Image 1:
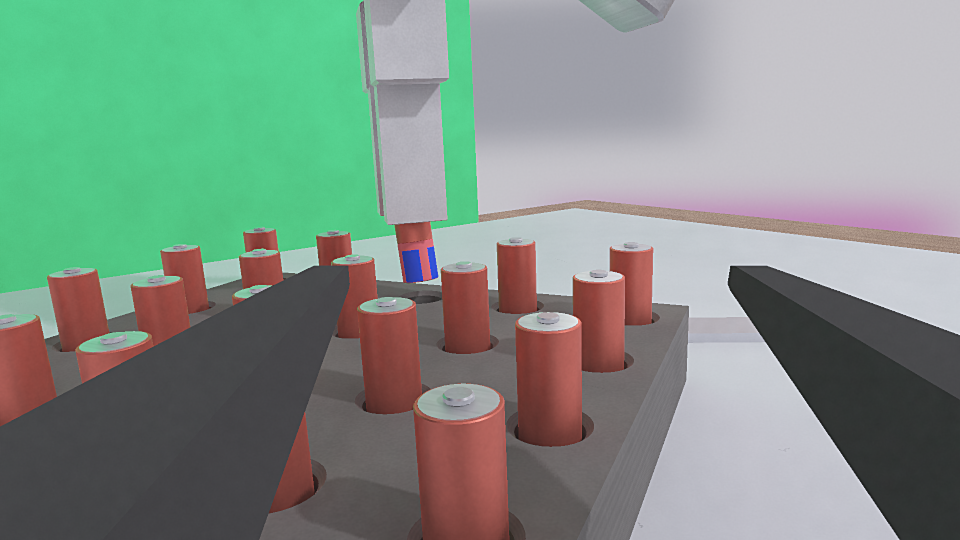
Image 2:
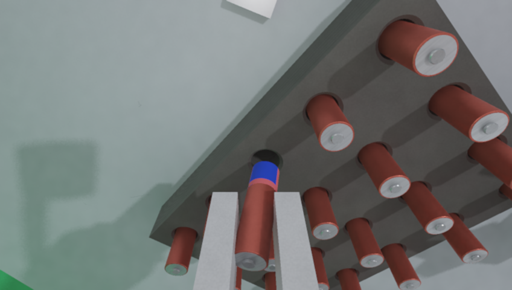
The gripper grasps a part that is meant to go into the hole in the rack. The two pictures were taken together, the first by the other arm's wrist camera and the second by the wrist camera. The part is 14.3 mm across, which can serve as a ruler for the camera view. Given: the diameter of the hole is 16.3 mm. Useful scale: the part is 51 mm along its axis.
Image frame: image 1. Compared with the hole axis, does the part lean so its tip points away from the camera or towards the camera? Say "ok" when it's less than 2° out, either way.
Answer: Towards

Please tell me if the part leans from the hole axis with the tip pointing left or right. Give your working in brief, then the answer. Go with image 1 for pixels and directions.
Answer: Tip at (421, 280)
20 mm back along its center line: (413, 231)
If it were straight, that would be at (417, 231)
The difference has a component of 4.3 px left
At about 2.54 px/mm, that's 4.3 / 2.54 = 1.7 mm
Its rear end leans asin(1.7 / 20) = 5° that way, so its tip points right
Answer: Right

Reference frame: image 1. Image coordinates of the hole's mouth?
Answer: (421, 297)

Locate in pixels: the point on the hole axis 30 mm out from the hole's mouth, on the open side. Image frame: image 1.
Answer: (416, 223)

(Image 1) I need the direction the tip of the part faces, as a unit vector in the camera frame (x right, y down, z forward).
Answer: [0.14, 0.99, 0.09]

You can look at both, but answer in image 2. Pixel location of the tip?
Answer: (265, 171)

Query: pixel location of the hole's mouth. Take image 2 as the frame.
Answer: (265, 163)

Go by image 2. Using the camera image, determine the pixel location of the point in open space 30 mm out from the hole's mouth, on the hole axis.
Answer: (267, 203)

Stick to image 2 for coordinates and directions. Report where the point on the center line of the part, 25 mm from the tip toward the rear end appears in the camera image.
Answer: (259, 208)

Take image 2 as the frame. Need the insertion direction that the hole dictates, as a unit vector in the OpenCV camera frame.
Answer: [0.00, -0.55, 0.84]

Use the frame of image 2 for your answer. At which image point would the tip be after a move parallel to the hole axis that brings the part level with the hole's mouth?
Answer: (265, 163)

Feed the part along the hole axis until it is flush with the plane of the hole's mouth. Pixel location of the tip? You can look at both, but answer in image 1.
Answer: (422, 296)
